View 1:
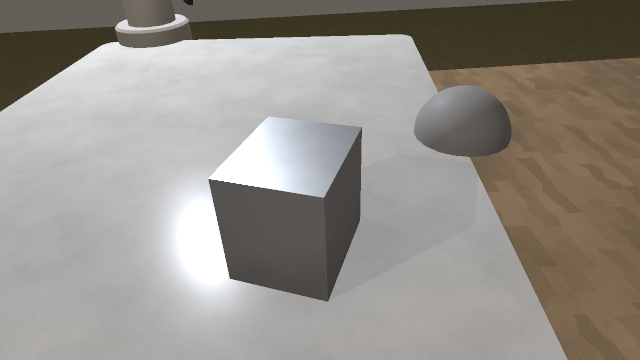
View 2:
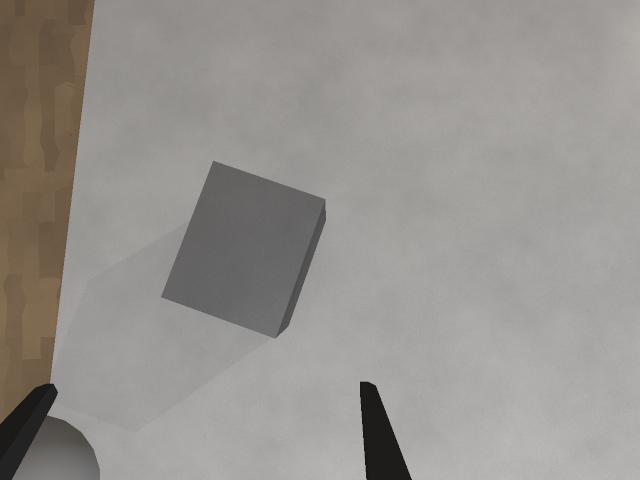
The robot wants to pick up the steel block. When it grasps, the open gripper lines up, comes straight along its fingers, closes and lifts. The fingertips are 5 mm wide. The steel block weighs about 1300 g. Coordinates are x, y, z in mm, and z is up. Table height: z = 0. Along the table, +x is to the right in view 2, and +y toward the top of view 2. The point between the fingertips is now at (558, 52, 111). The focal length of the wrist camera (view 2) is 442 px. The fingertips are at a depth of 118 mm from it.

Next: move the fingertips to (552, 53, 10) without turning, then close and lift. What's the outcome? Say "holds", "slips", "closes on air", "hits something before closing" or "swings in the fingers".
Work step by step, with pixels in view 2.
Open fingertips: (169, 337) and (334, 336)
Their height above the table: 10 mm
Way in: clear.
Between the pads: nothing. They close 4 mm to the side of it.
Answer: closes on air

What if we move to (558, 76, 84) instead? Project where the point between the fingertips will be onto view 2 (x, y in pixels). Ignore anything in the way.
(231, 292)

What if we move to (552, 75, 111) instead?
(189, 300)
